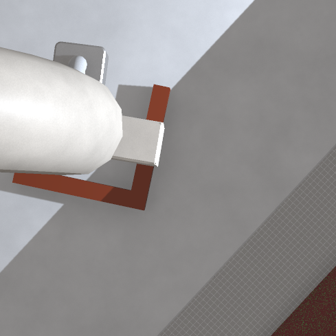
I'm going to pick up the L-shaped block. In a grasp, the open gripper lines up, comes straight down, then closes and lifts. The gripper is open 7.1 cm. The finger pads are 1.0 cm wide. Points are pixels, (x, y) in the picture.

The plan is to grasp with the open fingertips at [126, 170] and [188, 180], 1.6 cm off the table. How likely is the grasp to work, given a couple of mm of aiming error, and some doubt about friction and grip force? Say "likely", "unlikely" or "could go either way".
likely
